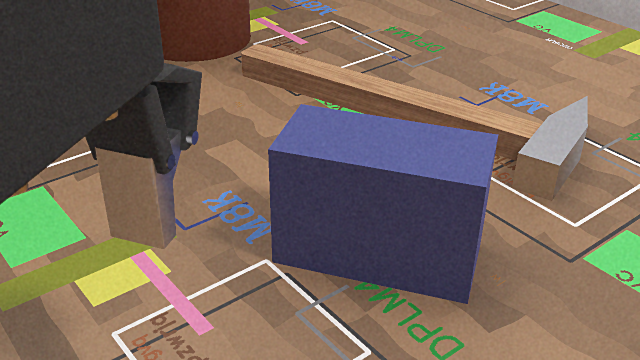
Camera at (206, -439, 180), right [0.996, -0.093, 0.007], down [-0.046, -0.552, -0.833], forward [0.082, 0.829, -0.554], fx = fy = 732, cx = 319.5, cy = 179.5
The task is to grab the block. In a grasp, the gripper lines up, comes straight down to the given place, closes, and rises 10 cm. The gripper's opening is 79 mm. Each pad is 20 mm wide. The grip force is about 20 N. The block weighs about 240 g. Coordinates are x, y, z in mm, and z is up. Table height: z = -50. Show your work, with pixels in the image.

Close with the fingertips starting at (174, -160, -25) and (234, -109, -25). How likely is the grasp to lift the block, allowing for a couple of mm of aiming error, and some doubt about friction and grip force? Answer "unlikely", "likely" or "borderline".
Open fingertips: (193, 218) and (312, 156)
Their height above the table: 25 mm
Way in: clear.
The fingers overlap it by 39 mm from their tips.
They meet a corner or a slope.
That's too steep for friction to hold.
Answer: unlikely
